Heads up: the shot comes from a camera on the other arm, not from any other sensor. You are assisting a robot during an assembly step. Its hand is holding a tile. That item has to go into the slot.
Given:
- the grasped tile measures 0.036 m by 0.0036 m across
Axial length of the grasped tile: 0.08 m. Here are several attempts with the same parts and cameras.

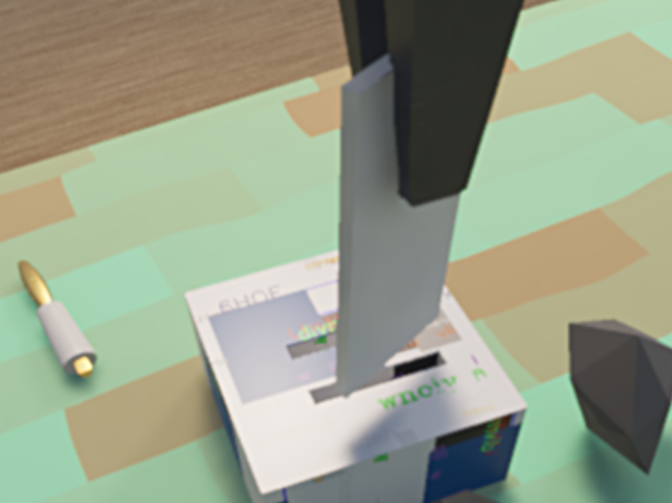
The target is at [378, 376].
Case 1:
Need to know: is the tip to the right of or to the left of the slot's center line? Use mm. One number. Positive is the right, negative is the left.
2.3
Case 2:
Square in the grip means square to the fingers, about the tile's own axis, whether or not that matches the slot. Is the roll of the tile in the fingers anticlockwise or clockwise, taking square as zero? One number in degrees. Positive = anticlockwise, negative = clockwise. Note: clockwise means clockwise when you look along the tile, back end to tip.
27
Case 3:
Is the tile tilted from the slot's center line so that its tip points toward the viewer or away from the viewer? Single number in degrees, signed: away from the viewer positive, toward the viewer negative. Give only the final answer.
3
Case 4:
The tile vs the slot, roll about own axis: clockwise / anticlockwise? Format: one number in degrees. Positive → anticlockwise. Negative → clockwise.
27
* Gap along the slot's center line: 10.4 mm

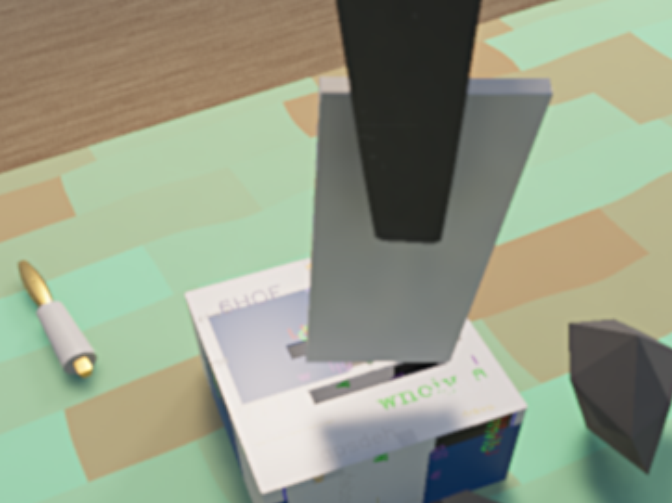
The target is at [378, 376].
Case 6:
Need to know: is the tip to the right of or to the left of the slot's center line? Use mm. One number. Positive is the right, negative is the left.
-0.3
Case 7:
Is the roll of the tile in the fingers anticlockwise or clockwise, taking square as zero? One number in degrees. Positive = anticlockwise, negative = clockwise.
14
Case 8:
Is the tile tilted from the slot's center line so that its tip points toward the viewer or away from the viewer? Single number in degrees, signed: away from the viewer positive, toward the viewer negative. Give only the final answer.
11
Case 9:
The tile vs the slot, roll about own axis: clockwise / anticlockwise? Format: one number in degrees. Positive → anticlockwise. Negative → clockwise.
-18
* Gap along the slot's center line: 11.8 mm

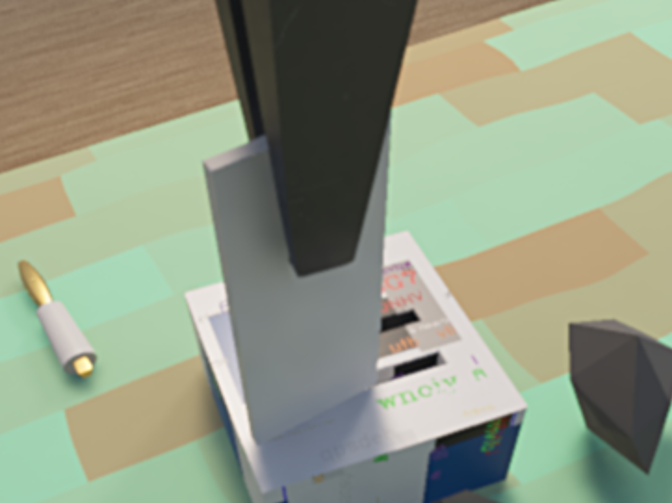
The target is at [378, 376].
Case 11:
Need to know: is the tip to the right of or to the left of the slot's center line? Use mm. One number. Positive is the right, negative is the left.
-16.6
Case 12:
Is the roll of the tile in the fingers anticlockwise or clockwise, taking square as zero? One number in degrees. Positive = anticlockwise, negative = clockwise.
12
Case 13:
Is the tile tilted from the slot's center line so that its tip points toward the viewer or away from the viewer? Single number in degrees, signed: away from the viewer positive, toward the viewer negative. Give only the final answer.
2
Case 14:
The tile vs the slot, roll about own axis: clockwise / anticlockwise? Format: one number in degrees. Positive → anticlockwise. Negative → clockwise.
12
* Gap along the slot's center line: 0.4 mm

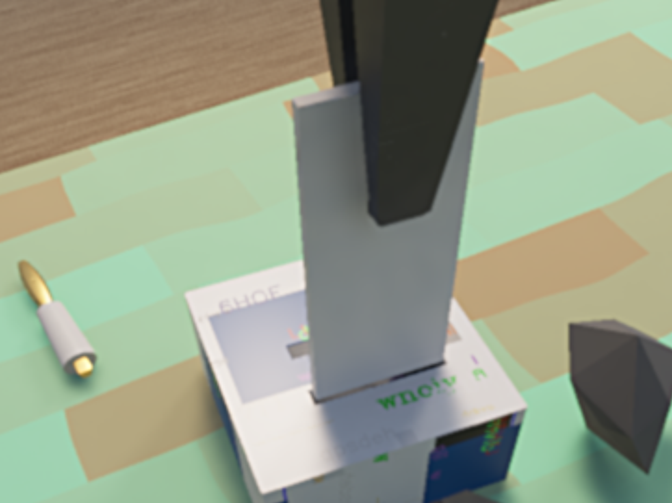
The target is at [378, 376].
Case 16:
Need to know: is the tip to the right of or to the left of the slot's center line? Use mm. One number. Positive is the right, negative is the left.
0.0
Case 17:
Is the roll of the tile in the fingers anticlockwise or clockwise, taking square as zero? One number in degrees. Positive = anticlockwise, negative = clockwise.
0
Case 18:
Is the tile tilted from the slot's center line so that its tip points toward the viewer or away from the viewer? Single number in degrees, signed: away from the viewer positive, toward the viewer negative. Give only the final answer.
0
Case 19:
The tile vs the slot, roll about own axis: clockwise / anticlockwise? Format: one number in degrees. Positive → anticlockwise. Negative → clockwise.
0
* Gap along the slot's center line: 0.5 mm

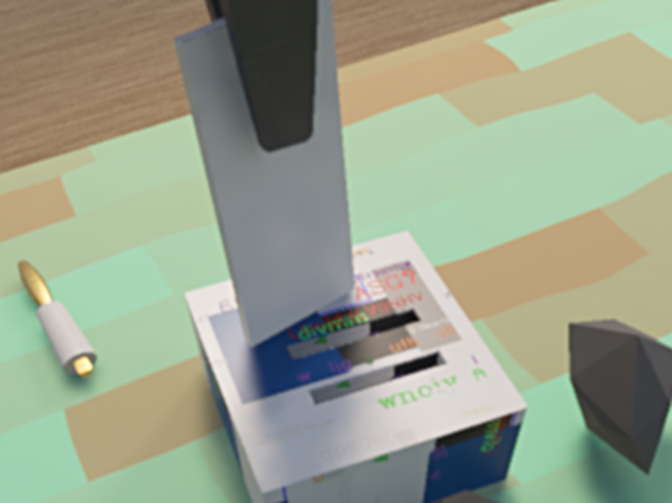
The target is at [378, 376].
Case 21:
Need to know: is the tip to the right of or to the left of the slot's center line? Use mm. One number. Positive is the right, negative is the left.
-20.4
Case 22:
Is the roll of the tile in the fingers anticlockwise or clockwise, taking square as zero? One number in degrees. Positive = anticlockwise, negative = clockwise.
16
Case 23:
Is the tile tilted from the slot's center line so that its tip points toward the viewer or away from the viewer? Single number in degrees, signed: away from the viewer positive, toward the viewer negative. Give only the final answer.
-4
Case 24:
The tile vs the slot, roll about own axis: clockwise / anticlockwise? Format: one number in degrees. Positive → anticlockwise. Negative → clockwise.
16
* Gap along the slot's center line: 0.5 mm

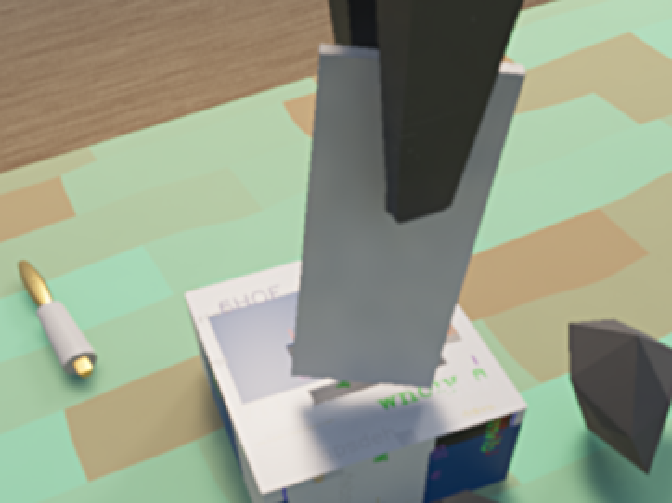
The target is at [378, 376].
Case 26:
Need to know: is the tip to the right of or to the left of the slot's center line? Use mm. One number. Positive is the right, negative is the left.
-4.4
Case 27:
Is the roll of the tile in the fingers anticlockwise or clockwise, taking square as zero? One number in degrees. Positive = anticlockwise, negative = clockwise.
-24
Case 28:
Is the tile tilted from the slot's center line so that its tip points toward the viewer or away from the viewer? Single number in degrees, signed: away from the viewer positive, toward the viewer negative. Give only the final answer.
-3
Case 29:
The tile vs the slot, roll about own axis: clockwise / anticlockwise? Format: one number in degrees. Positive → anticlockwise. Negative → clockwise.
-23
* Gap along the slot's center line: 5.2 mm

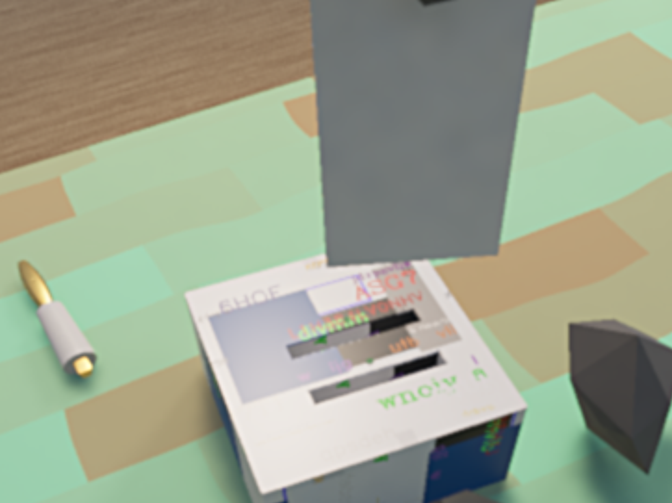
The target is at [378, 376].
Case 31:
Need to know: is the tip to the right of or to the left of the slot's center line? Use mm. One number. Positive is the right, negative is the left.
6.1
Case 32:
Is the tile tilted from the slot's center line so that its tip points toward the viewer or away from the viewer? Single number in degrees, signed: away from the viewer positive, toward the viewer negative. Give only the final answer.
-3
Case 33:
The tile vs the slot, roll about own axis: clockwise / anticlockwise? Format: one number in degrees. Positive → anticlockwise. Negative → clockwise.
-18
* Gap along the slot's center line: 45.1 mm

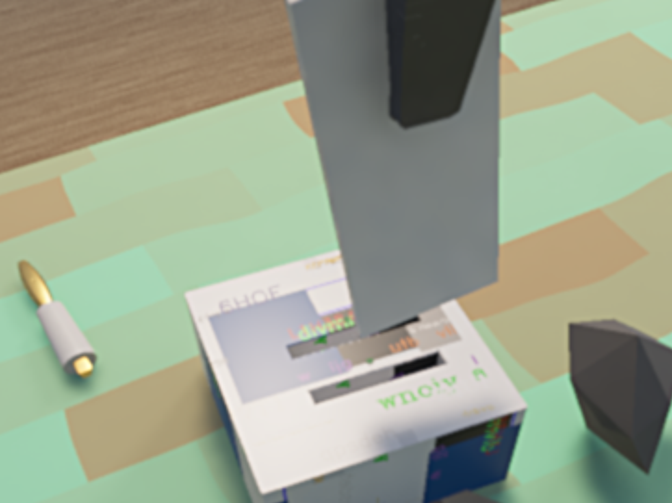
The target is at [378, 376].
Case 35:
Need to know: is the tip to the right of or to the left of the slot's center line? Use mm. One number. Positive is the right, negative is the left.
11.0
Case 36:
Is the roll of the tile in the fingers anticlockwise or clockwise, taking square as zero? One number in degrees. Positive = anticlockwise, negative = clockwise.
0
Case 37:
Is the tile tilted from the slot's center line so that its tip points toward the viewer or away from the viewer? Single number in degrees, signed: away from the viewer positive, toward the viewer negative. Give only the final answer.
4
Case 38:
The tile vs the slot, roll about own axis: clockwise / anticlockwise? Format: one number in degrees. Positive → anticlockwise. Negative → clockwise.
0
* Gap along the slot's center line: 21.6 mm
